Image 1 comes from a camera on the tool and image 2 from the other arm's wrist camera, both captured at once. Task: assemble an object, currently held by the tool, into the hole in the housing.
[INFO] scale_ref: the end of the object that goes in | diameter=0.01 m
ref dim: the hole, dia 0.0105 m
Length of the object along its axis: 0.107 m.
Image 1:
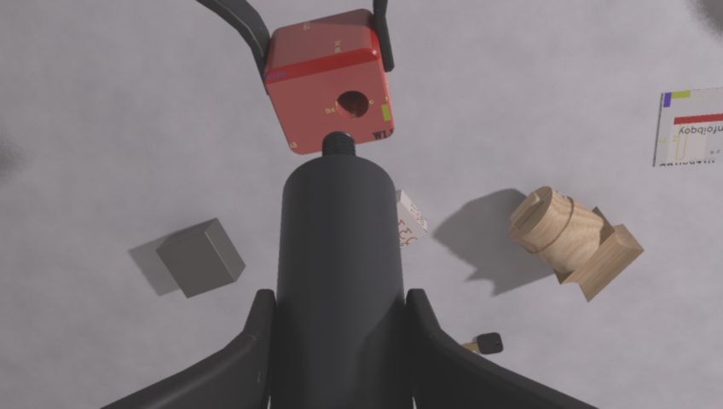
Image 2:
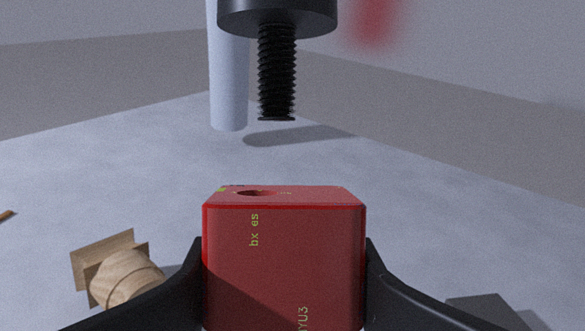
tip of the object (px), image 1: (338, 143)
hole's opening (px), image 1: (352, 105)
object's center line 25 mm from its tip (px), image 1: (339, 204)
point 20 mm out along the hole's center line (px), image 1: (354, 144)
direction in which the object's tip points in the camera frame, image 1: [-0.03, -0.70, 0.71]
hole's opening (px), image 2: (257, 192)
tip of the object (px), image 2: (276, 120)
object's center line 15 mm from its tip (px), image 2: (276, 59)
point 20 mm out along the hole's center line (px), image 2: (257, 113)
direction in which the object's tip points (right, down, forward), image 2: [-0.01, 1.00, 0.08]
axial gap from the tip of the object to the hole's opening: 18 mm
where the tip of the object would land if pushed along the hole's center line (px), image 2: (275, 192)
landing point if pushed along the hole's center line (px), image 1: (338, 108)
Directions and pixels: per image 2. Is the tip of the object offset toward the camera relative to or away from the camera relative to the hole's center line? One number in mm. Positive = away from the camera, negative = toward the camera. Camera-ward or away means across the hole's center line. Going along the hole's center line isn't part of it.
0
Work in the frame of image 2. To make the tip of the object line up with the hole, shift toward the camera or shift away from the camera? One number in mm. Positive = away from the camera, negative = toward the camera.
0
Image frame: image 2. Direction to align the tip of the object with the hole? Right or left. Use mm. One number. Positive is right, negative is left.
-5
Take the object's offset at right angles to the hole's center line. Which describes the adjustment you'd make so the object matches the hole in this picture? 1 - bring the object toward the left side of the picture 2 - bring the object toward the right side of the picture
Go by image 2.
1
